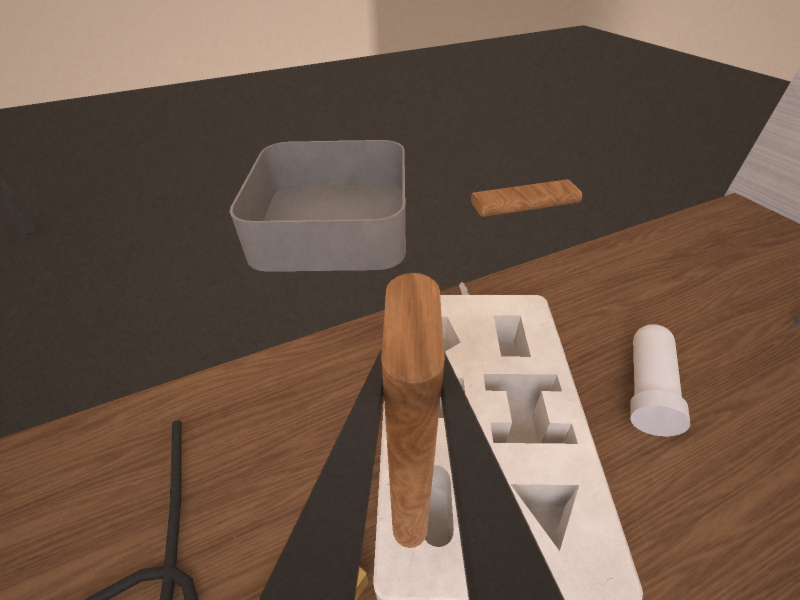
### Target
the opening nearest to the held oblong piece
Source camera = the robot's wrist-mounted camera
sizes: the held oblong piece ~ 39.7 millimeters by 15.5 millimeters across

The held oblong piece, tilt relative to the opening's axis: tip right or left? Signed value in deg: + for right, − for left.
0

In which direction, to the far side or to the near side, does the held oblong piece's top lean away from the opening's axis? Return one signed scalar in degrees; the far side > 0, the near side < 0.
1

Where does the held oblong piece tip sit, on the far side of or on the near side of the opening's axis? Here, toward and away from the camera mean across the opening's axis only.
Near side

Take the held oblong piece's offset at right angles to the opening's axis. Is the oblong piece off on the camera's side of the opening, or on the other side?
the camera's side
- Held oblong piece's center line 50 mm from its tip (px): (410, 449)
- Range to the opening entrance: 24.1 cm
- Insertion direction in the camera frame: [0.02, 0.72, 0.70]
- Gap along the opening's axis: 23 mm
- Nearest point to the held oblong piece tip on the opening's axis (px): (438, 485)
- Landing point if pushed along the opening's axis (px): (410, 518)
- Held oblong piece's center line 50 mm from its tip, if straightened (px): (409, 451)
